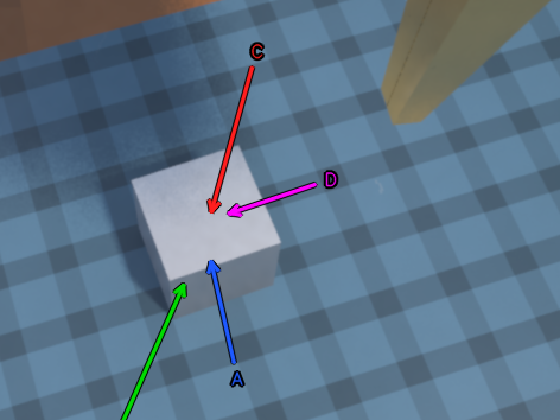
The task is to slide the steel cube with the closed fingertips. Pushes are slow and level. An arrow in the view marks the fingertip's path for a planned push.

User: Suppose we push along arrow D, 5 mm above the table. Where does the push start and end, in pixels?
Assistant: From (314, 184) to (229, 213)

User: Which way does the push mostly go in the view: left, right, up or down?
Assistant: left

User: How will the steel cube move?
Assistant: It slides, and turns counterclockwise by about 5° (seen from above).
